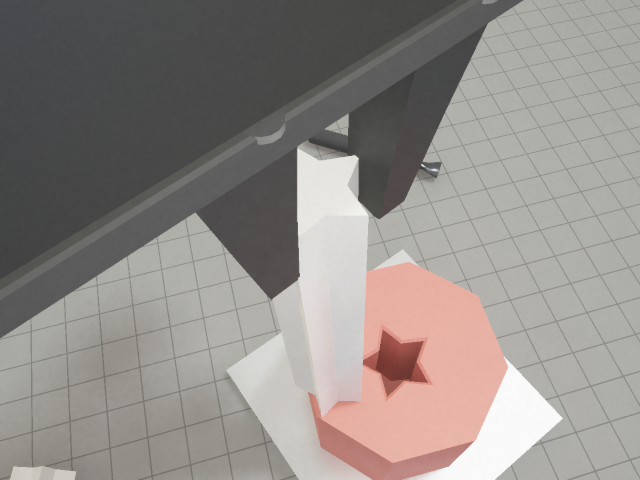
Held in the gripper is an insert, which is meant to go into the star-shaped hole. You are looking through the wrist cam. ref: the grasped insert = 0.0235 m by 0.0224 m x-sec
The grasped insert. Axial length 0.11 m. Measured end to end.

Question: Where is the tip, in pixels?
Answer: [330, 383]
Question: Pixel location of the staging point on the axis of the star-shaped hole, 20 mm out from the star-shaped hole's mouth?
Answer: [402, 340]
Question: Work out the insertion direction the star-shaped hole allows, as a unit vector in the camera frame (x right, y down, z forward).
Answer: [0.02, 0.51, 0.86]
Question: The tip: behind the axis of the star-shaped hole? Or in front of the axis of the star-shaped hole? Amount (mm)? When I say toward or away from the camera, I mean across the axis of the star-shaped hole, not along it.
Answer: 11.9 mm in front
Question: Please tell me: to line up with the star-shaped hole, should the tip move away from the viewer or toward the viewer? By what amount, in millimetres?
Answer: 11.9 mm away
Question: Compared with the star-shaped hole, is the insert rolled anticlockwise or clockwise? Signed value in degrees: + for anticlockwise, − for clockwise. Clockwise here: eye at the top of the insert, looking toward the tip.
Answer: 3
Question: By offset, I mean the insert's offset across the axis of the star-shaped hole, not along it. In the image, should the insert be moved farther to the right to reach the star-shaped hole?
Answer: Yes
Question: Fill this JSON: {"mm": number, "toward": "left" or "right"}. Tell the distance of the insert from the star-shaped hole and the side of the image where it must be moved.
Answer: {"mm": 22.0, "toward": "right"}
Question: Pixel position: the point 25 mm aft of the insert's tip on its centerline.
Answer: [328, 356]
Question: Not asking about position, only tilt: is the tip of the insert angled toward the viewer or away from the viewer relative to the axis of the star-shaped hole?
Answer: toward
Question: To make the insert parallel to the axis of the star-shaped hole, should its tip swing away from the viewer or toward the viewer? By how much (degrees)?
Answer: 2° away
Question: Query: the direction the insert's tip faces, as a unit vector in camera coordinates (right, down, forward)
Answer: [0.04, 0.54, 0.84]
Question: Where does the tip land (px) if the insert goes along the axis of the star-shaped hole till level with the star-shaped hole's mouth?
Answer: [330, 383]
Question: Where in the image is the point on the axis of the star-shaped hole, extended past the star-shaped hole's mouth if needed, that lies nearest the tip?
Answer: [396, 360]
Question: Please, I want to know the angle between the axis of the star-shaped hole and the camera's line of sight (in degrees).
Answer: 20
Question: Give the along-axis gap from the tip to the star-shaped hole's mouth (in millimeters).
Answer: 0.7
